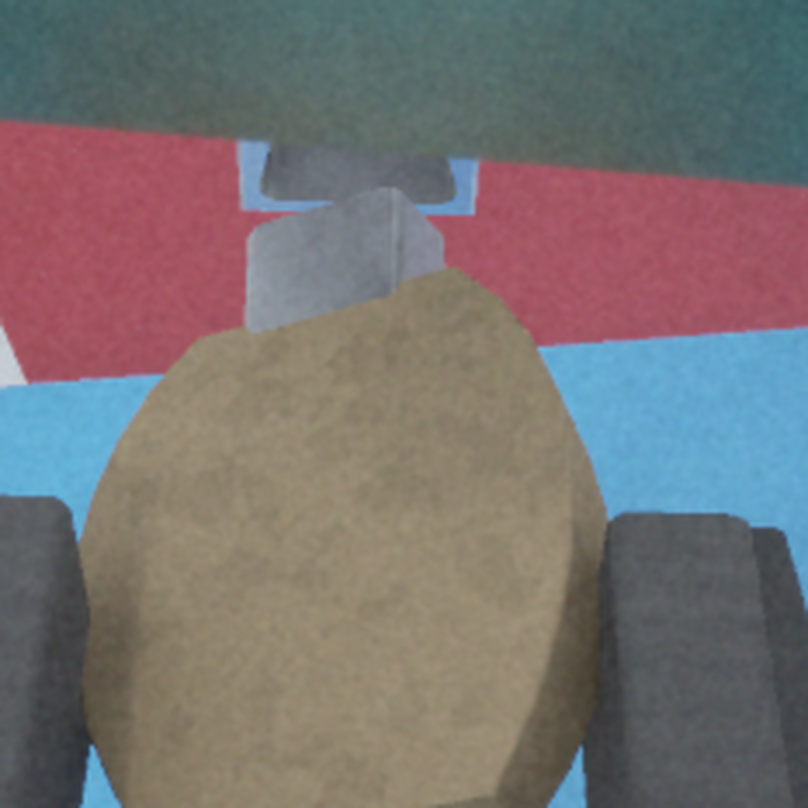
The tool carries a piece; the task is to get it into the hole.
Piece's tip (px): [337, 234]
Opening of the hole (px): [357, 166]
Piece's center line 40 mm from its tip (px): [340, 726]
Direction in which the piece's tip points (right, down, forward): [-0.01, -0.71, 0.70]
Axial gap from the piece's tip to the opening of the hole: 11 mm
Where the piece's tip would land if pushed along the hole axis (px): [342, 132]
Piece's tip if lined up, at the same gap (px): [353, 268]
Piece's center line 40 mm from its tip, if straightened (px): [312, 734]
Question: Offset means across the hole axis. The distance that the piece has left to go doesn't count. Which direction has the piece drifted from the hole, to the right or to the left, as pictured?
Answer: It has drifted to the left.
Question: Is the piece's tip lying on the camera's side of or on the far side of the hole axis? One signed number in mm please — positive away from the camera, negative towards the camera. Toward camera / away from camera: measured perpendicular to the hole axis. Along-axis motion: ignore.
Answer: -3
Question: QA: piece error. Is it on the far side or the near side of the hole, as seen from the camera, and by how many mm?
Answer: Near side, 3 mm
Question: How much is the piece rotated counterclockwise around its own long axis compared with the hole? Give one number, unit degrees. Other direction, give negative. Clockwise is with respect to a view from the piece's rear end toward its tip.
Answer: 22
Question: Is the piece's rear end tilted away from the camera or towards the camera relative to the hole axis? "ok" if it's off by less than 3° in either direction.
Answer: ok
